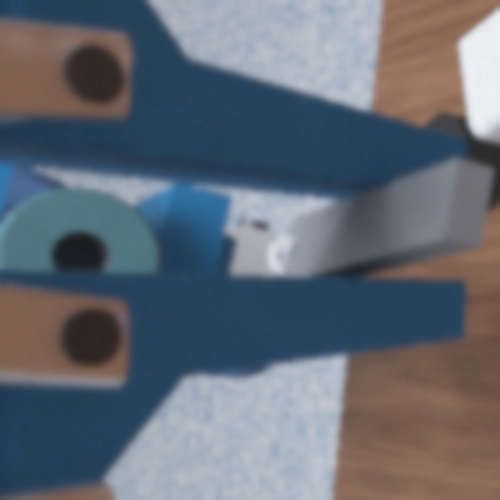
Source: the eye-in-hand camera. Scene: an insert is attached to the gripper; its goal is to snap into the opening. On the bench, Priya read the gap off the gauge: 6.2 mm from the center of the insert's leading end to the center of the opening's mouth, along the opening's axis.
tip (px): (288, 258)
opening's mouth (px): (80, 255)
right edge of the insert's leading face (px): (308, 259)
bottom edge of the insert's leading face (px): (288, 277)
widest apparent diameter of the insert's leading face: 41 px
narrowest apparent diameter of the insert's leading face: 38 px
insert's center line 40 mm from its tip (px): (432, 214)
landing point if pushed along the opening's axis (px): (274, 260)

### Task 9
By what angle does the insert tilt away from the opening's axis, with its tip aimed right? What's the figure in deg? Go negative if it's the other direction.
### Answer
-4

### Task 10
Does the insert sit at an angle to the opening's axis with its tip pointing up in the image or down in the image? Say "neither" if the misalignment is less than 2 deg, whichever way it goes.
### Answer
down

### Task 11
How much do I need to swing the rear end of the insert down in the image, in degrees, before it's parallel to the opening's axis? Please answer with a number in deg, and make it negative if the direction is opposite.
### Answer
3

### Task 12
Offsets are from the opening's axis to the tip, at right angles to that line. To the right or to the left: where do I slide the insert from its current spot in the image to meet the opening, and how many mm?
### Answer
To the left, 20.7 mm
